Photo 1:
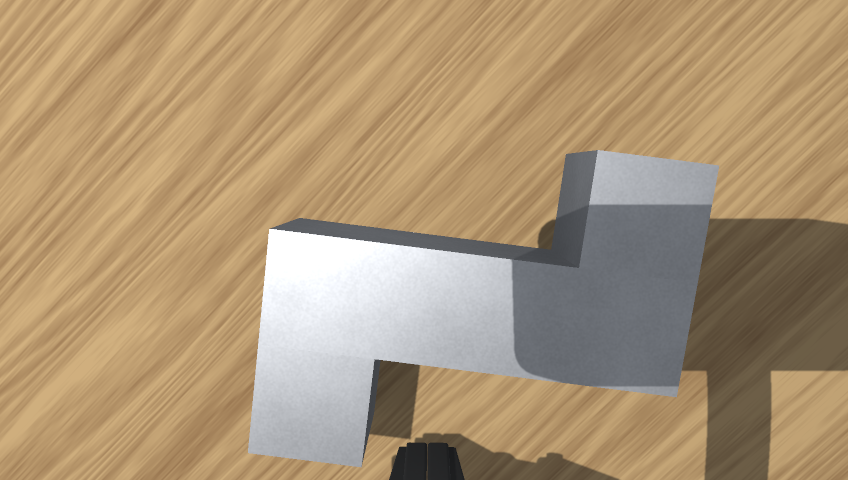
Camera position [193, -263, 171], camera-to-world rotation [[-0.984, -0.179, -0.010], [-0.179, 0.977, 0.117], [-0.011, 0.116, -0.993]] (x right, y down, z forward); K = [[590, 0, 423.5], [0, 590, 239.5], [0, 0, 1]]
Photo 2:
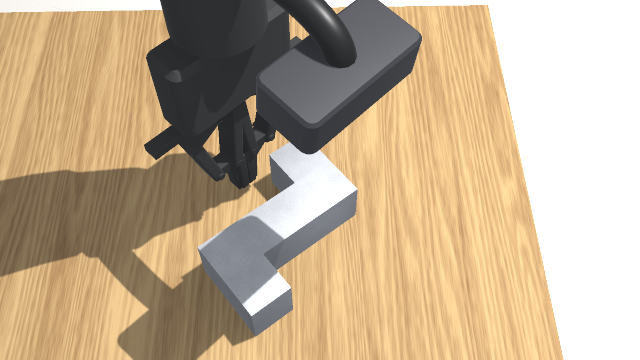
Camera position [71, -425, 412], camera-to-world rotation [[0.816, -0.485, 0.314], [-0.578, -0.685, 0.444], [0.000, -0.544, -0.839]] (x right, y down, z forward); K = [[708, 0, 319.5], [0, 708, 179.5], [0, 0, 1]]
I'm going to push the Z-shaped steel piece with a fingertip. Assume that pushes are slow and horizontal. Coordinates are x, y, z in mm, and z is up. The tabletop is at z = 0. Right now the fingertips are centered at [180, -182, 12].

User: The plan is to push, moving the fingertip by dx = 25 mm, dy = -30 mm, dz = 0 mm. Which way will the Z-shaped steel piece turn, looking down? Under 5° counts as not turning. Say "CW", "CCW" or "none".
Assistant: CW
